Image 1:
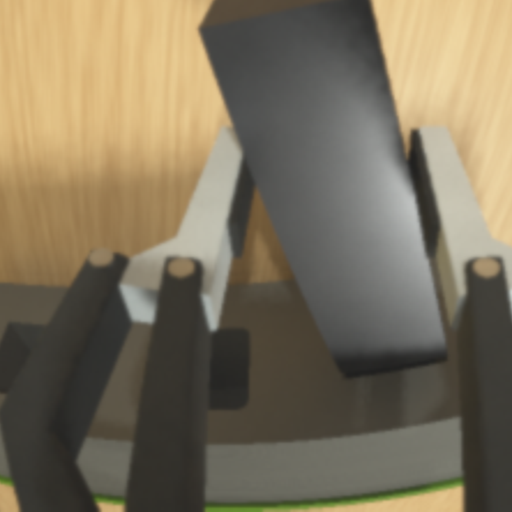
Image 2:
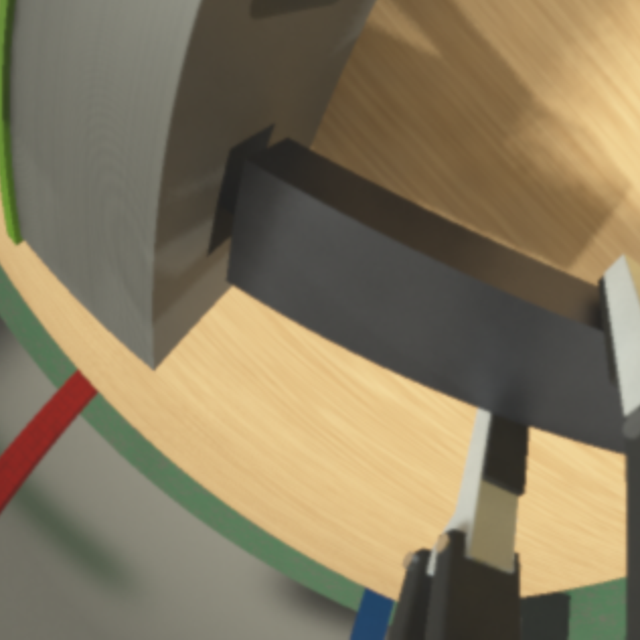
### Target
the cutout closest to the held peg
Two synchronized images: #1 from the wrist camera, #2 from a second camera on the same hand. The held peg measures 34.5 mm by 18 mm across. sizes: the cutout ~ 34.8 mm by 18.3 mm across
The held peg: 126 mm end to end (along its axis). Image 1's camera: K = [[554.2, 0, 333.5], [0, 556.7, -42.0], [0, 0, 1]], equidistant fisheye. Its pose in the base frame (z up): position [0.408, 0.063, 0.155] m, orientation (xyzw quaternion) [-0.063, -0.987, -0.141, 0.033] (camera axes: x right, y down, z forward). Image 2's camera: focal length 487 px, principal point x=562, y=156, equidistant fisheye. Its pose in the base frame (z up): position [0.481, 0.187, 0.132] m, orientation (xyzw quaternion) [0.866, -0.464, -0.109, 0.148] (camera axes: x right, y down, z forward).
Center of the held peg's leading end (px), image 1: x=391, y=344
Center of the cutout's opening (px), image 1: x=391, y=350
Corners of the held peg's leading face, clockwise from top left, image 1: x=339, y=330, x=440, y=313, x=448, y=356, x=340, y=373
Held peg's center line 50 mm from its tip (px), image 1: x=361, y=249
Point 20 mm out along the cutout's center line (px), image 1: x=388, y=317
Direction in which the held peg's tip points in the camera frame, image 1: [0.23, 0.93, 0.28]
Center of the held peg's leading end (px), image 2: x=254, y=210
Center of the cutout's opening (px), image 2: x=238, y=191
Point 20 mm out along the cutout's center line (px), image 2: x=300, y=236
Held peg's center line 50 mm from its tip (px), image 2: x=437, y=306
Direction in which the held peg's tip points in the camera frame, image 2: [-0.89, -0.43, -0.12]
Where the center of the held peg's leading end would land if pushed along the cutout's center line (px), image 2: x=233, y=194
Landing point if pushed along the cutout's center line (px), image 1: x=392, y=354
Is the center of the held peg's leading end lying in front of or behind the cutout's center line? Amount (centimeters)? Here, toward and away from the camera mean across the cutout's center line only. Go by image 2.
In front, 0.12 cm
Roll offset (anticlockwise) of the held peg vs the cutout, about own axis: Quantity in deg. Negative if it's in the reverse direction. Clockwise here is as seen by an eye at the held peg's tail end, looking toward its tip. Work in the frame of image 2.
-5
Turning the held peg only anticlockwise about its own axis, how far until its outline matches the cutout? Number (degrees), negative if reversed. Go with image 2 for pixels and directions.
5
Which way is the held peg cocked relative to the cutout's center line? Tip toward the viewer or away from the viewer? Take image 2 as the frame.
Away
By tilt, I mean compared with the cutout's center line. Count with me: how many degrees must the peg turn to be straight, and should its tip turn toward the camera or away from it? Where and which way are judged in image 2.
5 degrees, toward the camera.
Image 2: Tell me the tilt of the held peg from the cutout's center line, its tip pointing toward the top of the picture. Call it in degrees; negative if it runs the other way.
-5
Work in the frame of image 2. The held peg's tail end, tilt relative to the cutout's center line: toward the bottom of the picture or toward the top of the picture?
Up
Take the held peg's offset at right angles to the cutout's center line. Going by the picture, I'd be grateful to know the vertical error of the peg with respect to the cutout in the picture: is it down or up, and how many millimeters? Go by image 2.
Down, 1.3 mm
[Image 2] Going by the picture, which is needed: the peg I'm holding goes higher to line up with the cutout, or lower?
higher
